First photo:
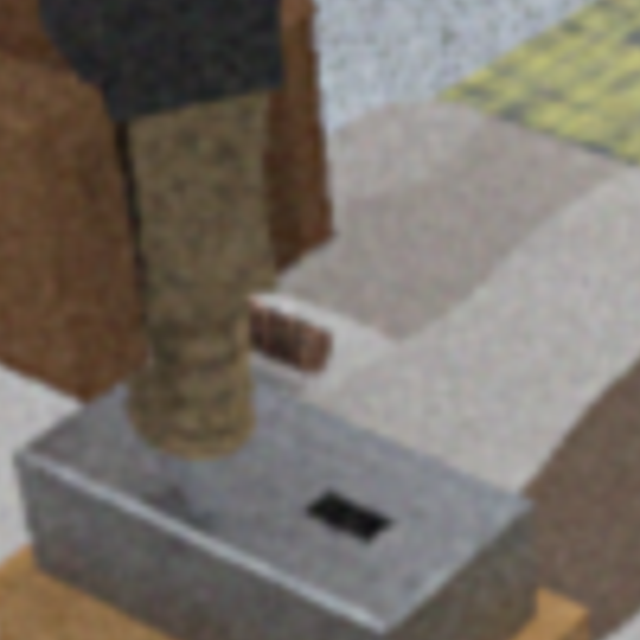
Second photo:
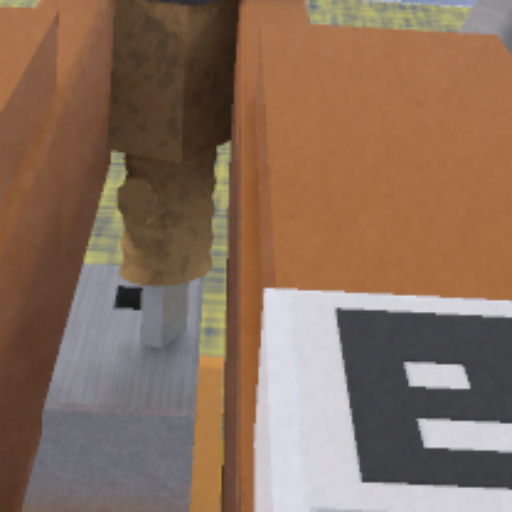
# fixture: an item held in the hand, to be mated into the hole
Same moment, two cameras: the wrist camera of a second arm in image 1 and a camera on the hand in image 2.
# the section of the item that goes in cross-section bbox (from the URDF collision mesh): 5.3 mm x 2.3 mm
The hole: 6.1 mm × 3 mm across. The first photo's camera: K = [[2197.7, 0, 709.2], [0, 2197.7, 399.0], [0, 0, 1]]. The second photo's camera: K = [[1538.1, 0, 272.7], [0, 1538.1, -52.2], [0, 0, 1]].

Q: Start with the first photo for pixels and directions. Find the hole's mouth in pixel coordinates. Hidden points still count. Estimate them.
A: (348,516)
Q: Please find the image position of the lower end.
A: (197,491)
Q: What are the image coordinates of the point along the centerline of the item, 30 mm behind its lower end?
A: (166,119)
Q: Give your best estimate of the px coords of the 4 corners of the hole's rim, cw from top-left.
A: (300,512), (328,489), (396,520), (368,544)
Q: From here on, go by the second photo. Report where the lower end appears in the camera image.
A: (163,337)
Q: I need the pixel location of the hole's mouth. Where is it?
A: (130,297)
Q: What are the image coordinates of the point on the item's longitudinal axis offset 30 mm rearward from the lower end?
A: (176,36)
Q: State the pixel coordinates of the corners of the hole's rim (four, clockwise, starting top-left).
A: (118,285), (146,287), (143,310), (113,308)
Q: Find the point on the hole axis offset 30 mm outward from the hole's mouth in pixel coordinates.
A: (144,17)
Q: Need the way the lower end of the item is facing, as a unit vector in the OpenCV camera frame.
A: [-0.05, 0.99, 0.12]
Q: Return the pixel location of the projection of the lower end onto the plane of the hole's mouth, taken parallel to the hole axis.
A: (163,340)
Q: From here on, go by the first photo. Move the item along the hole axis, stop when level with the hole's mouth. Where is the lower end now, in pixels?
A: (198,494)
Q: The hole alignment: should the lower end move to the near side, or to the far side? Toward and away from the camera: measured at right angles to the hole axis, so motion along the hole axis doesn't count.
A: Near side
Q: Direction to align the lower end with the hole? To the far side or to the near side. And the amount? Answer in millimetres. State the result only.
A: Near side, 4.4 mm
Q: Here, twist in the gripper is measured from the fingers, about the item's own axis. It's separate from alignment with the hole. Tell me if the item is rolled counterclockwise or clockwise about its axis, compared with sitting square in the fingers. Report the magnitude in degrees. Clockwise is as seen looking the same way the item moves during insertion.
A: Clockwise, 26.3 degrees
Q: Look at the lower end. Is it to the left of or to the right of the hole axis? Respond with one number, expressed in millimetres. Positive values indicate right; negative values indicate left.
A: -10.1
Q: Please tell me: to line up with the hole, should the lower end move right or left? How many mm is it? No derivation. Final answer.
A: Right, 10.1 mm
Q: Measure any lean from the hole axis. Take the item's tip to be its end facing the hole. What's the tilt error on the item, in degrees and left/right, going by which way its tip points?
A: 2.5° left
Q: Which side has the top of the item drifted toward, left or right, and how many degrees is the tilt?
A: Right, 2.5°
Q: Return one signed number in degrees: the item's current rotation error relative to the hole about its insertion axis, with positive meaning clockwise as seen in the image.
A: 26.3
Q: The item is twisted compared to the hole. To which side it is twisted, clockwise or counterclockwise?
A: Clockwise
